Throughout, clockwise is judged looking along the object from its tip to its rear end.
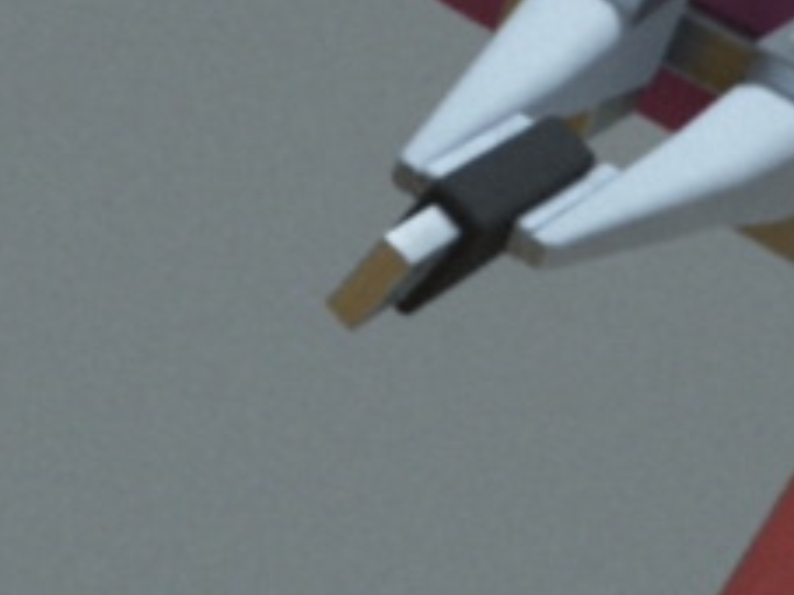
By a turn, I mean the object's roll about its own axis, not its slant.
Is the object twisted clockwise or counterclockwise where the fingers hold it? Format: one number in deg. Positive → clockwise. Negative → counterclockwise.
19
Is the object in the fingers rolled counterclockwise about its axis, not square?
No
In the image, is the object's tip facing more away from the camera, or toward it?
Toward
